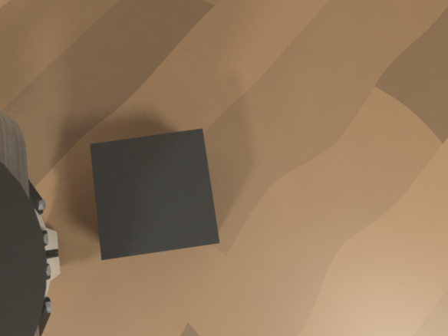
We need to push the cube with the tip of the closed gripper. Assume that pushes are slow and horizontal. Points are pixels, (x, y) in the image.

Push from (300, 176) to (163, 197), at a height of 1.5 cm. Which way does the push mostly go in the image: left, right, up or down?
left

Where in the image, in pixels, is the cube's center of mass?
(158, 196)

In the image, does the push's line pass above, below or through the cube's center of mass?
Through it

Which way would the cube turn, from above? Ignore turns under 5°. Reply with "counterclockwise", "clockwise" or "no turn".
no turn
